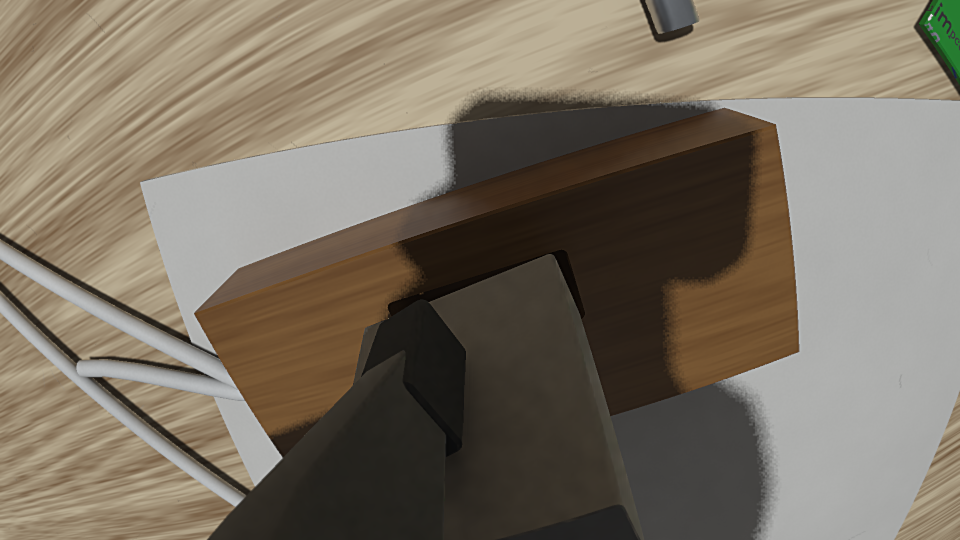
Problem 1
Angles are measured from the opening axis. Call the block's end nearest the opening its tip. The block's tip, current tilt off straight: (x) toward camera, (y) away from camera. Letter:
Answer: x
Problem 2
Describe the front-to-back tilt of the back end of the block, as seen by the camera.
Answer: Leaning away from the camera
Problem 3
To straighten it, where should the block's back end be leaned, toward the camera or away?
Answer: It should be leaned toward the camera.
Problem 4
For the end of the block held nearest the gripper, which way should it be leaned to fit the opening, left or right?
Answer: left
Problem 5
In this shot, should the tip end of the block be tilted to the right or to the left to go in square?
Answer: It should be tilted to the right.
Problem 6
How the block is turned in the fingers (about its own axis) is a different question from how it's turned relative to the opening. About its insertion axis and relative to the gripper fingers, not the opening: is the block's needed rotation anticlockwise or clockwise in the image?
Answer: anticlockwise
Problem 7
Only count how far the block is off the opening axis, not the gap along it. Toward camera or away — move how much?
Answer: 3 mm away from the camera.
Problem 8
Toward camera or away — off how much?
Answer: 3 mm toward the camera.
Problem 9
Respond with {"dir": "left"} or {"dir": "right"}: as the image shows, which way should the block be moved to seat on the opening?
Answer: {"dir": "right"}
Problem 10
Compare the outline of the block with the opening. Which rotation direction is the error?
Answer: Counterclockwise
